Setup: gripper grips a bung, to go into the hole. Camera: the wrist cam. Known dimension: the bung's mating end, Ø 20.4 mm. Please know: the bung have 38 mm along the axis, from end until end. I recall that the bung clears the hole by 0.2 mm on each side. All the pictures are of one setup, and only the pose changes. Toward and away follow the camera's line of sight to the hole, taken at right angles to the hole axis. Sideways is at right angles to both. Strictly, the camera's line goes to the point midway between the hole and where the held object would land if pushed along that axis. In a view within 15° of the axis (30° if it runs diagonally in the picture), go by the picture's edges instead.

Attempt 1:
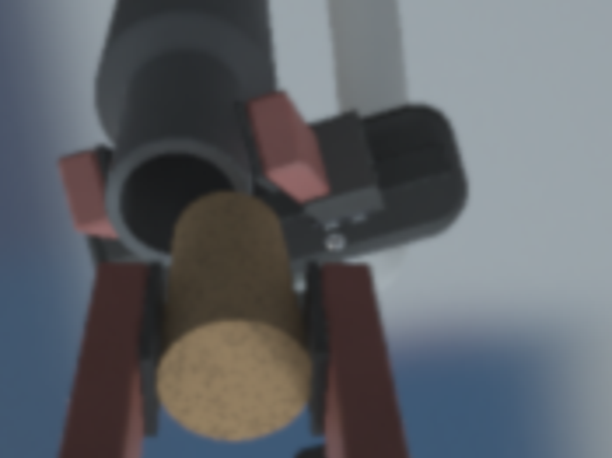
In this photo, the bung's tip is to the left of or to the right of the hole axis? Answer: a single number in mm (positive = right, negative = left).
+8.7
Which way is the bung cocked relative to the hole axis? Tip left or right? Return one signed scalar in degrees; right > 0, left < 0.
-1.4
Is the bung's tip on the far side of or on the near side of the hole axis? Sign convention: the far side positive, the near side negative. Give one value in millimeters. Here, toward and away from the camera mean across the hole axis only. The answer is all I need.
+1.5
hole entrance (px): (178, 206)
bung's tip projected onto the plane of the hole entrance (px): (228, 215)

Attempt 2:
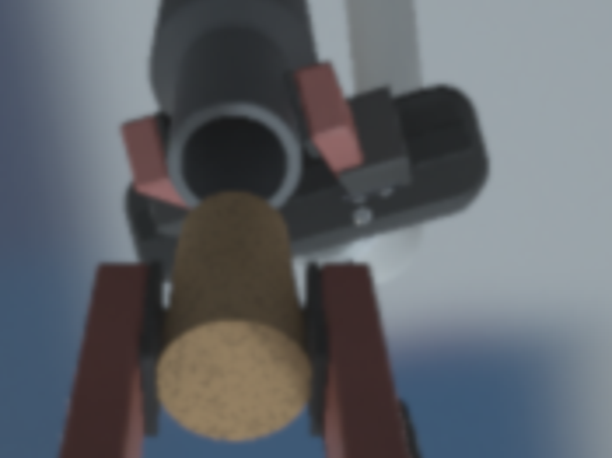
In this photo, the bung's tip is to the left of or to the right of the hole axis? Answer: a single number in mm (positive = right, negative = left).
0.0
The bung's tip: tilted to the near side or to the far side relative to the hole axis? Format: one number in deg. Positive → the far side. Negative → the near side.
0.0
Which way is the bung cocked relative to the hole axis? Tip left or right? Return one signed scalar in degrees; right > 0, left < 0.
0.0
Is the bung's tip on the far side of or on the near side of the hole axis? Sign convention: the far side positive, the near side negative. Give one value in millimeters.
0.0
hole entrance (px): (234, 165)
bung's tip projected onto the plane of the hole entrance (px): (234, 165)

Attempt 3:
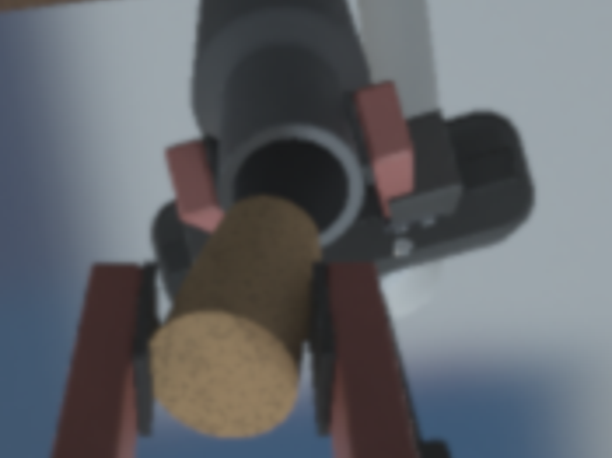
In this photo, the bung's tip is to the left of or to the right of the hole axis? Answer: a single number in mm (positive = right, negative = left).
-4.8
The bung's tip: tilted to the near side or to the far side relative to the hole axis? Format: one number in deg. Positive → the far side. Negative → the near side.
+1.7
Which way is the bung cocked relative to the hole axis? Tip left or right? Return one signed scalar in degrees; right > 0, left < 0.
+11.4
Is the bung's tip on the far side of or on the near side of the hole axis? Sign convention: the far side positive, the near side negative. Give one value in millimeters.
+3.8
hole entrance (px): (291, 191)
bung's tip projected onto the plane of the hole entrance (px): (265, 213)

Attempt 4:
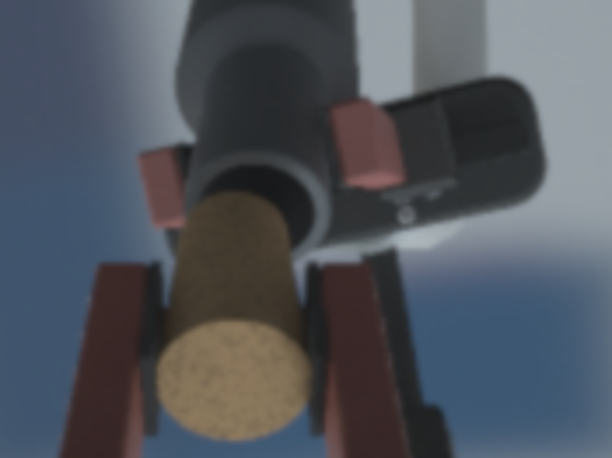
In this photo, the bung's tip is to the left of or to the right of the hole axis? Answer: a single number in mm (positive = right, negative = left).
-3.4
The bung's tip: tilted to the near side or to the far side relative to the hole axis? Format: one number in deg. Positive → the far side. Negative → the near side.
+5.5
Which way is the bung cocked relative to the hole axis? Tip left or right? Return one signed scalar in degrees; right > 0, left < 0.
-3.4
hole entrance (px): (256, 214)
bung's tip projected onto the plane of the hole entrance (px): (237, 212)

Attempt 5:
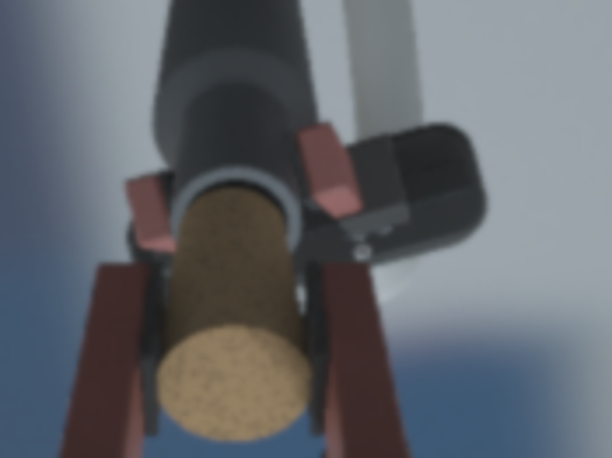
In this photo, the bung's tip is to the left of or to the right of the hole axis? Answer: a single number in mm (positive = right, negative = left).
-0.8
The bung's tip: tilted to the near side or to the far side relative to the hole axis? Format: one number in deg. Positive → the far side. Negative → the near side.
-2.3
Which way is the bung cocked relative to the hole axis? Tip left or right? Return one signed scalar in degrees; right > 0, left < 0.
-0.8
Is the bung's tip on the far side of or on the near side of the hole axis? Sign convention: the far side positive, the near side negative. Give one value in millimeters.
-11.9
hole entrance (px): (235, 225)
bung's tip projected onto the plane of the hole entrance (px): (231, 171)

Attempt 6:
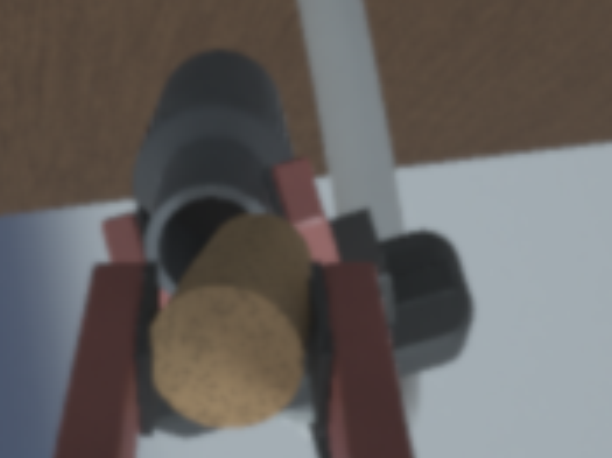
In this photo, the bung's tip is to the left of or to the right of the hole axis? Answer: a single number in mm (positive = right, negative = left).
+8.7
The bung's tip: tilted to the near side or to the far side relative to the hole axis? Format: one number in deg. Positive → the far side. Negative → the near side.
-0.6
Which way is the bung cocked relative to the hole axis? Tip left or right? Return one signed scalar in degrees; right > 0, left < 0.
+8.8
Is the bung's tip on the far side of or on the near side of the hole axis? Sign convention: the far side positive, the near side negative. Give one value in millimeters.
-4.5
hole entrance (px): (211, 248)
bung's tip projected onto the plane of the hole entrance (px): (257, 226)

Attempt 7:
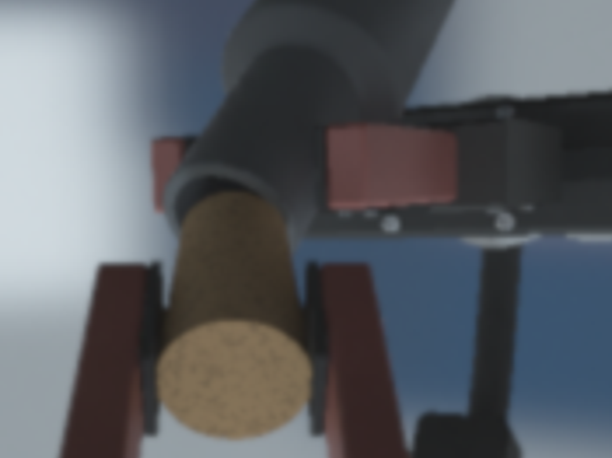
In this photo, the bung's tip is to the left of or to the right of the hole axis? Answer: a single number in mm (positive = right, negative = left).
+2.3
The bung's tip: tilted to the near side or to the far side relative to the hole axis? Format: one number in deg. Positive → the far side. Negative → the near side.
+19.2
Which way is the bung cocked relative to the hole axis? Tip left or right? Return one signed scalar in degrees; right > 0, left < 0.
-15.4
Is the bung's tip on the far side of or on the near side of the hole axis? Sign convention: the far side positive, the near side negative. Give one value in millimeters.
-4.1
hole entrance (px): (227, 223)
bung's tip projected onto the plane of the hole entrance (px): (247, 216)

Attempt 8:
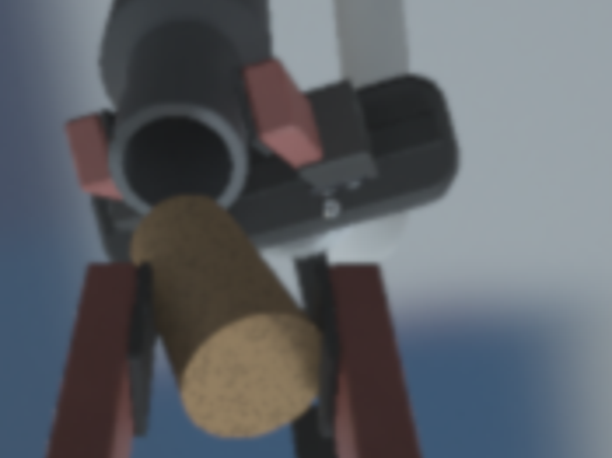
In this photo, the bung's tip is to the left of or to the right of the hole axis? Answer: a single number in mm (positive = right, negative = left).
+2.2
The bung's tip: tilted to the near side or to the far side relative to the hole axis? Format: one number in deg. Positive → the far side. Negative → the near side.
+3.9
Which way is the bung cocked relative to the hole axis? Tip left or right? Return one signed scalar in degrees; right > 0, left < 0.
-17.7
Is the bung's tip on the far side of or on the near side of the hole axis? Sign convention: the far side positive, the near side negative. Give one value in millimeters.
+1.5
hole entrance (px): (177, 166)
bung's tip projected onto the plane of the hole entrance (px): (188, 174)
